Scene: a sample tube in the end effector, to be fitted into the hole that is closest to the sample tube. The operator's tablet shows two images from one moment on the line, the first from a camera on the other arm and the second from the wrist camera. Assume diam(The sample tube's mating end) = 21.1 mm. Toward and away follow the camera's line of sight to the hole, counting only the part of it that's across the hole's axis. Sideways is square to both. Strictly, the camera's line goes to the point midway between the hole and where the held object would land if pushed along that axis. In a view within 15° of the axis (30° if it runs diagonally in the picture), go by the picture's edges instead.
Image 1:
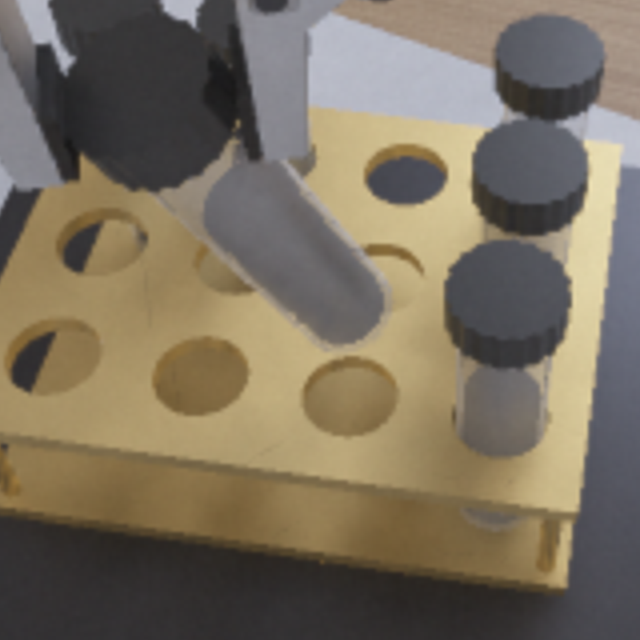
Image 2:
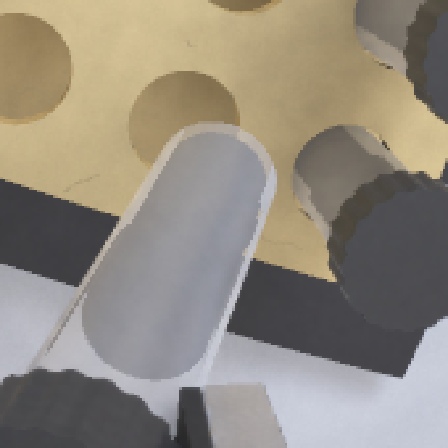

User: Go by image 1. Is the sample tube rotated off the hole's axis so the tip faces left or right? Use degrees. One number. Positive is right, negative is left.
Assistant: +19
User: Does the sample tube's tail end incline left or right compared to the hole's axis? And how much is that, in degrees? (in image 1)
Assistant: Left, 19°
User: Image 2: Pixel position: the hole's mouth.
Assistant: [184, 125]
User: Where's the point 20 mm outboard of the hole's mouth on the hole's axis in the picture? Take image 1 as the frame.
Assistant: [344, 347]
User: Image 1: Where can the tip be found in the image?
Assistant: [348, 309]
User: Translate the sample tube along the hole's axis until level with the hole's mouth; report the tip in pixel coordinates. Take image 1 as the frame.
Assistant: [358, 395]
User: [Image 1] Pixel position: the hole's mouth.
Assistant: [350, 395]
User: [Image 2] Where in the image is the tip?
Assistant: [217, 175]
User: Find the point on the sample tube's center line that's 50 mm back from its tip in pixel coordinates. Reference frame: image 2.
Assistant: [141, 331]
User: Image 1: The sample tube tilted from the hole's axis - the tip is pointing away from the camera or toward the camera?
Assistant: Away
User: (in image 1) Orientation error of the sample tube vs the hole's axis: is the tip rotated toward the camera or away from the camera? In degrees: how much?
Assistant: Away, 10°
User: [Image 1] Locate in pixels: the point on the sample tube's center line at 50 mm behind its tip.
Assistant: [244, 201]
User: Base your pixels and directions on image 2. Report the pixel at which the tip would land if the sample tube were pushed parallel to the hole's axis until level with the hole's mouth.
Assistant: [193, 126]
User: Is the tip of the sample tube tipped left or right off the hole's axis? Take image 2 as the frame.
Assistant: Right
